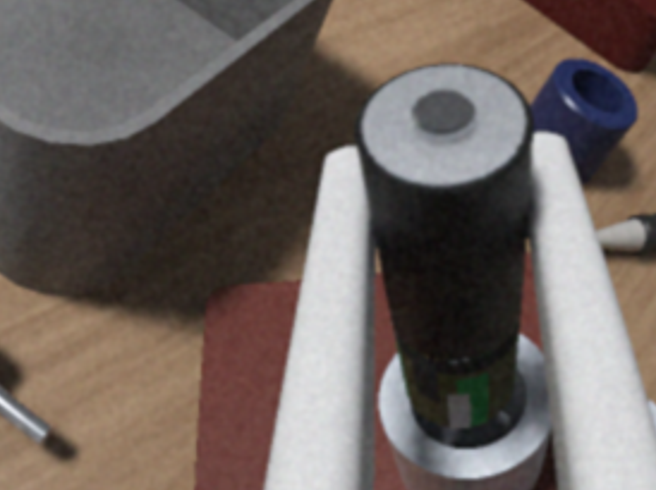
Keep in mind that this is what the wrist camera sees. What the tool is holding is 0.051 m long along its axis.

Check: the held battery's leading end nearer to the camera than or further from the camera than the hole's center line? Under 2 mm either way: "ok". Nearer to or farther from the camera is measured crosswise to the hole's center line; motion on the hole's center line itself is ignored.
ok
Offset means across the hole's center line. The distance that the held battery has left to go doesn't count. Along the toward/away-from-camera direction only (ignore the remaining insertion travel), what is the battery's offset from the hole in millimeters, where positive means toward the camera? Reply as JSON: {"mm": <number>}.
{"mm": -0.6}
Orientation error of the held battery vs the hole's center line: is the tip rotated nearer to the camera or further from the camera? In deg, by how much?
nearer, 1 deg
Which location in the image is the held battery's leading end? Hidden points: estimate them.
(459, 379)
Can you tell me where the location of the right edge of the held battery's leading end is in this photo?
(514, 375)
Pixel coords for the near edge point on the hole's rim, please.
(470, 449)
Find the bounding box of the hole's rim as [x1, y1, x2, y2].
[409, 345, 527, 449]
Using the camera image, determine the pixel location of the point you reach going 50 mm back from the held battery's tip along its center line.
(443, 120)
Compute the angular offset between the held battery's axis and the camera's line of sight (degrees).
24 deg
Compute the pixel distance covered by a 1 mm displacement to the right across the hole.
7.5
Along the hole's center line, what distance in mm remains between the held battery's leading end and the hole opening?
4.8 mm
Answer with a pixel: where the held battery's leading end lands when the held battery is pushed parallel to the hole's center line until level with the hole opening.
(460, 392)
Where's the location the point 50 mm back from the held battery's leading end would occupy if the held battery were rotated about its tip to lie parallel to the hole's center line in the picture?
(443, 129)
